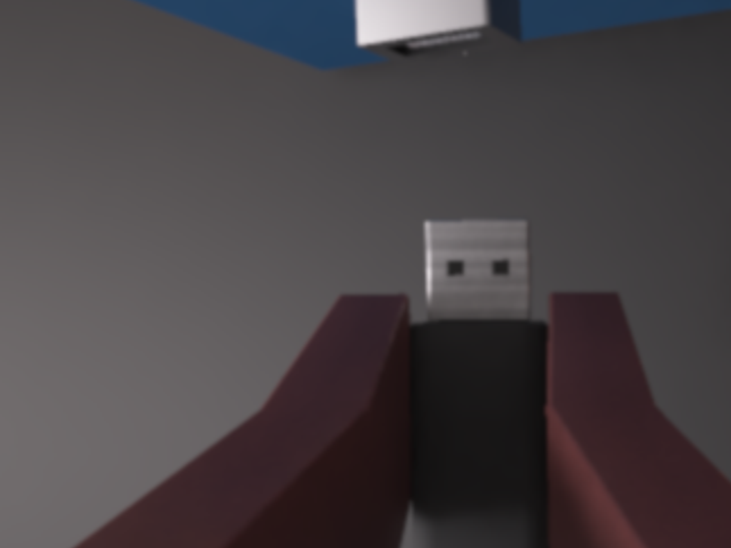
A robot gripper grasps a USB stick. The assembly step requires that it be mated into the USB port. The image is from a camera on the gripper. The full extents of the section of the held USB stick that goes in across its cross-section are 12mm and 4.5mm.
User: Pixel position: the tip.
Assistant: [478, 220]
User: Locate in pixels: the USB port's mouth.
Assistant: [440, 45]
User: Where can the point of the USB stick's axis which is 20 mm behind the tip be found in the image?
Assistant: [481, 388]
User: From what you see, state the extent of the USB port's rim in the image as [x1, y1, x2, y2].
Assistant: [384, 32, 497, 56]
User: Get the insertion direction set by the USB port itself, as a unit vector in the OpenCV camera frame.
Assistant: [-0.04, -1.00, 0.00]
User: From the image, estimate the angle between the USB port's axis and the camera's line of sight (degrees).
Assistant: 75
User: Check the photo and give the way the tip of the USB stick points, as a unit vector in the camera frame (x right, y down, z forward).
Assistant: [-0.01, -1.00, -0.01]
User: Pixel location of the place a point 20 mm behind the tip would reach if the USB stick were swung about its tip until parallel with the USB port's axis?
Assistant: [486, 388]
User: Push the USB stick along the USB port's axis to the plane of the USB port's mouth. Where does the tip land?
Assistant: [471, 44]
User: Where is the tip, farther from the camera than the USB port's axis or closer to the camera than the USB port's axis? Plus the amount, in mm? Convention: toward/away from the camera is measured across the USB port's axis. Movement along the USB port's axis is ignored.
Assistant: 0.2 mm farther
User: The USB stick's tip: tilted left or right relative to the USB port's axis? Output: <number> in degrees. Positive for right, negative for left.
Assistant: 2
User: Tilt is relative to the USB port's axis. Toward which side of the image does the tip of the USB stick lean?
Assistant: Right
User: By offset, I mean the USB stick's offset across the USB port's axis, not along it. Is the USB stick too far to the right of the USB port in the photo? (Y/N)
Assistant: Y
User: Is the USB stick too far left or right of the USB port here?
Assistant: right
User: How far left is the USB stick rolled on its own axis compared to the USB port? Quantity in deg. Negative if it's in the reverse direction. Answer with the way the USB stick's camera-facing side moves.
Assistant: -22
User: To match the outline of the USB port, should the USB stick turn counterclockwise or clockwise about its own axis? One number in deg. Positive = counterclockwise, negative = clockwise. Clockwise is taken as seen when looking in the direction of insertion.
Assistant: 22
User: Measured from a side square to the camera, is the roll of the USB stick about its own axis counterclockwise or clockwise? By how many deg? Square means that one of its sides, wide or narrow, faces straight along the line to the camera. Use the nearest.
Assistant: 4 degrees counterclockwise
